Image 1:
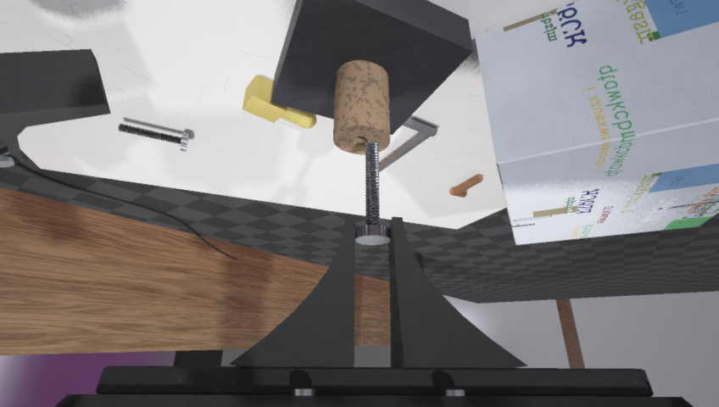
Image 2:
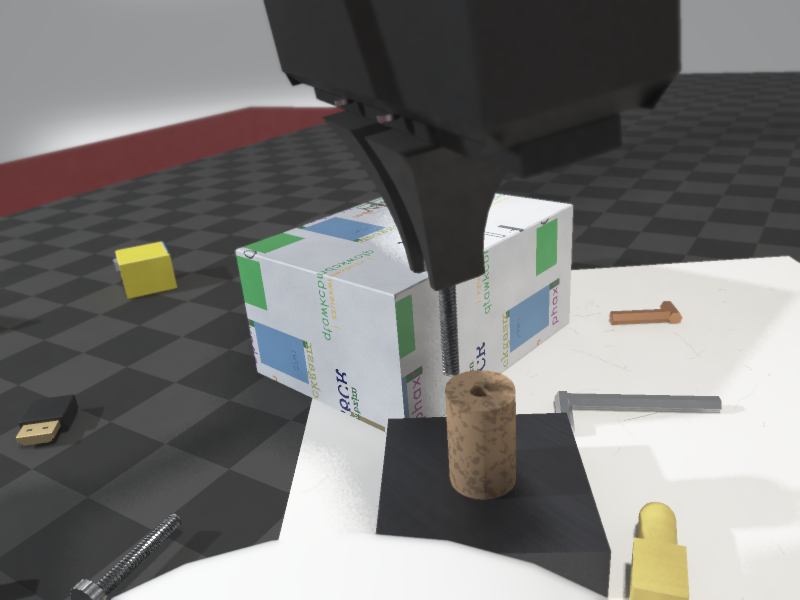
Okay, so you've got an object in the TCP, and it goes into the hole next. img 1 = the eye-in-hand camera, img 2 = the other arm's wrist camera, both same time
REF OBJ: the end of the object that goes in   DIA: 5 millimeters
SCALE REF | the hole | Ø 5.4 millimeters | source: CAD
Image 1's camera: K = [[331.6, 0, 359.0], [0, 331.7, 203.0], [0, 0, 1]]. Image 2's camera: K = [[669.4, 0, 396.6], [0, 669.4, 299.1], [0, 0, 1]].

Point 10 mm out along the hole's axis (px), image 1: [359, 163]
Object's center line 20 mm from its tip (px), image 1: [372, 194]
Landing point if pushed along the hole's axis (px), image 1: [371, 130]
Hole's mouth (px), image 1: [359, 140]
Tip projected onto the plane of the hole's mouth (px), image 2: [452, 389]
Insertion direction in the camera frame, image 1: [0.01, -0.93, 0.37]
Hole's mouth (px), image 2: [480, 391]
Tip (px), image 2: [451, 372]
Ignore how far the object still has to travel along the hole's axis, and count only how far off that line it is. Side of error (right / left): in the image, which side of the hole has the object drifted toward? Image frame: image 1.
Right
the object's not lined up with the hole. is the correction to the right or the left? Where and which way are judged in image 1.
to the left
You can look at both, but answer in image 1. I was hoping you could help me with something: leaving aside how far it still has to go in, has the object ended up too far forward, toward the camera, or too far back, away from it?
forward
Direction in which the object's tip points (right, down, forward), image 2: [0.08, 0.91, 0.40]
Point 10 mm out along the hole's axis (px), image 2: [479, 360]
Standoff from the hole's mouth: 5.9 mm
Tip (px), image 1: [372, 144]
